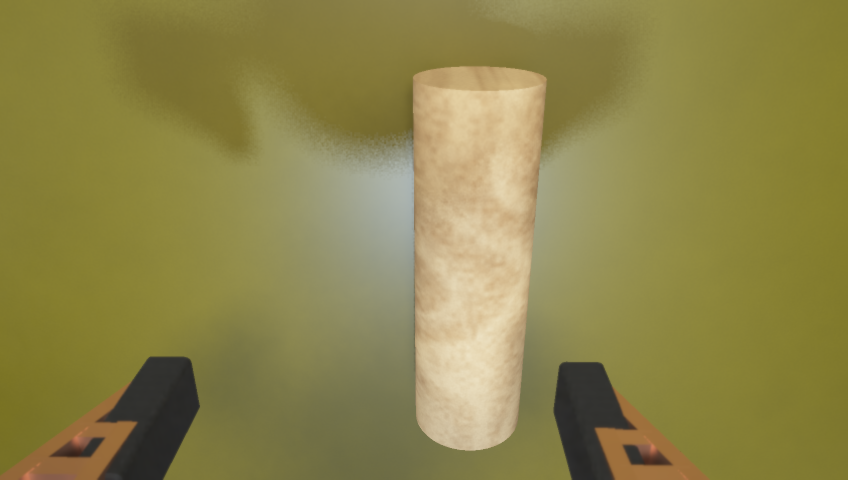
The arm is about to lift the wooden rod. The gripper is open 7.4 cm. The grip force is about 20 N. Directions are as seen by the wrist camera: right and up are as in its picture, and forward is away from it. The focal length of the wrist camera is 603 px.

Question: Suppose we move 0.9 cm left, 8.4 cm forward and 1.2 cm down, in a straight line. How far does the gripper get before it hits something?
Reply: About 6.0 cm
